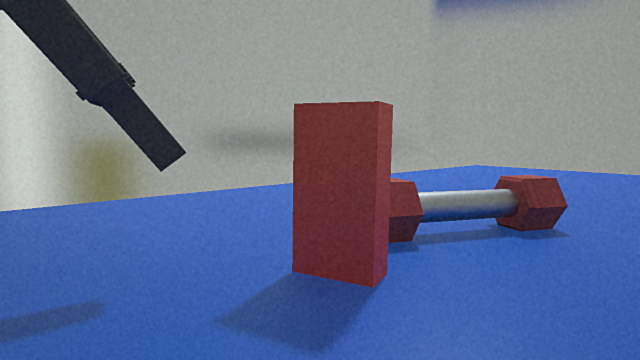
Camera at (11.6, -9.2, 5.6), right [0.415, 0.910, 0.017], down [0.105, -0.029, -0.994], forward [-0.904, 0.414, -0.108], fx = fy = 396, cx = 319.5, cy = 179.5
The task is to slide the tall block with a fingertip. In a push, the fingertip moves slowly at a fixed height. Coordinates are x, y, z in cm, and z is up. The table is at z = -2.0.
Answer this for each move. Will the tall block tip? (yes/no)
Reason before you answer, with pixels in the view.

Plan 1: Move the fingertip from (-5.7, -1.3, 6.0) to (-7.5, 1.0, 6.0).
Center of mass: (341, 190)
Path: (319, 126) to (345, 128)
The push is 8.0 cm up, and the edge of the base is 1.1 cm past the center of mass.
Tipping takes table friction over about 0.1, and most tables have more.
Answer: yes
